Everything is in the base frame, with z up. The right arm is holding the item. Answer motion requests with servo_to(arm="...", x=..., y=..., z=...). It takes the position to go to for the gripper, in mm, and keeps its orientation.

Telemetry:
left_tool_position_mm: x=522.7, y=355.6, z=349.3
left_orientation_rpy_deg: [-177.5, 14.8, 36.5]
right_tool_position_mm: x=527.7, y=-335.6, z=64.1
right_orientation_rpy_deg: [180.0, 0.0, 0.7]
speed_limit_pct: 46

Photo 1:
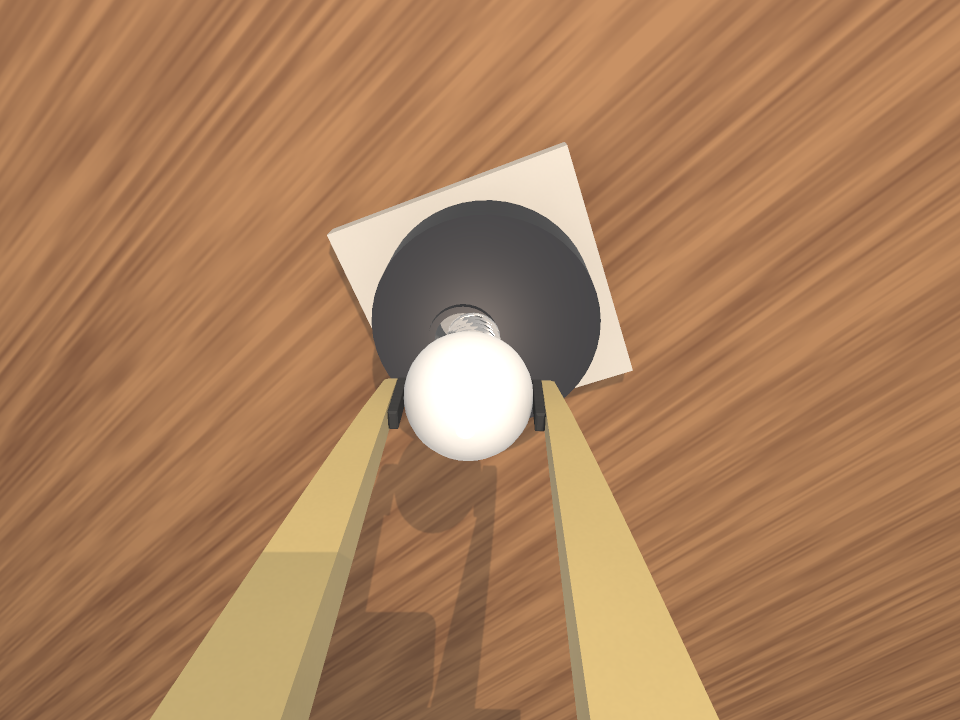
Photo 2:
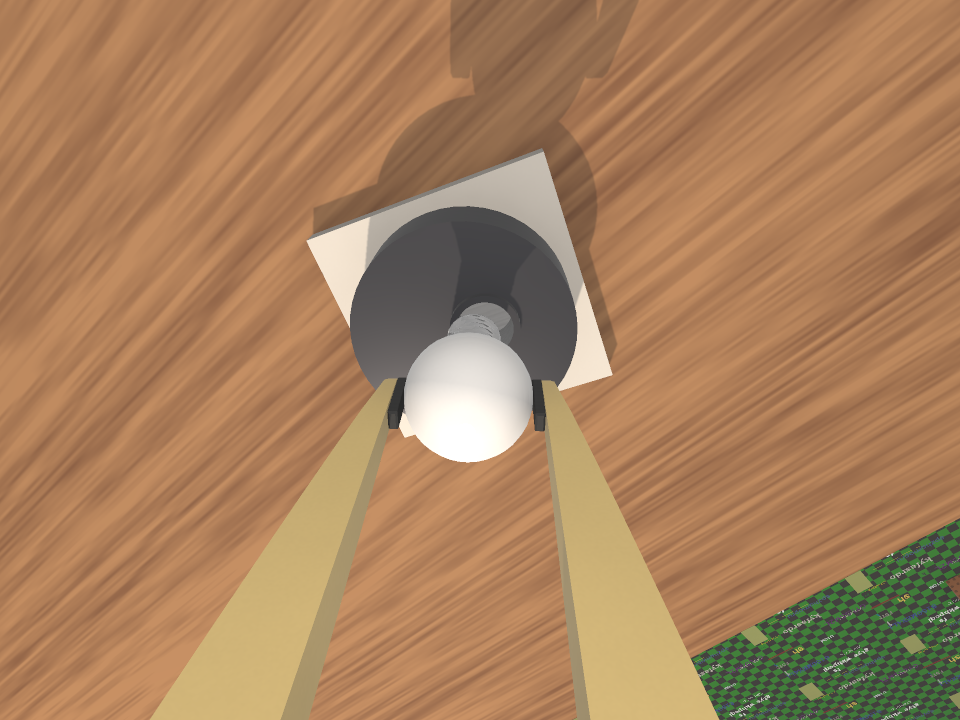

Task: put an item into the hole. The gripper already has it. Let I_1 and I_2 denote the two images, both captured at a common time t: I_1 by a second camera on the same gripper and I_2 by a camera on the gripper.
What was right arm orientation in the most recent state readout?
[180.0, 0.0, 0.7]

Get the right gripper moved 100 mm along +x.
servo_to(arm="right", x=627.7, y=-335.6, z=64.1)
